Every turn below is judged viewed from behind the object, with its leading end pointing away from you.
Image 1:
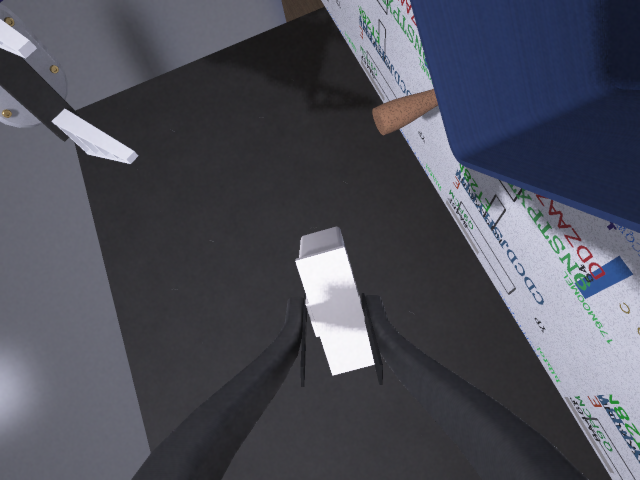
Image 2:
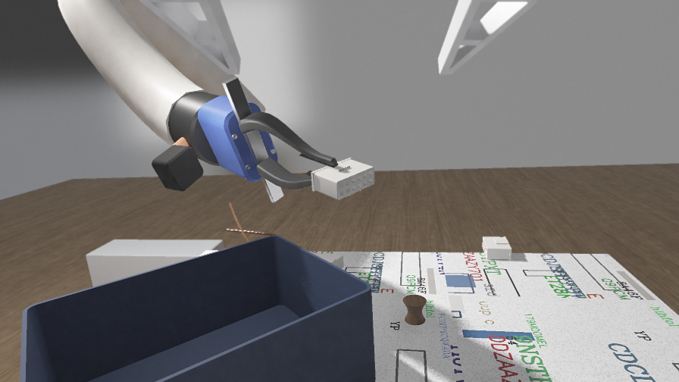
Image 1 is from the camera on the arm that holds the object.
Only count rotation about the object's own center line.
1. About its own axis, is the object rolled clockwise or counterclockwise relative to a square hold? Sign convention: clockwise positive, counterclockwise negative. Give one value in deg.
-15
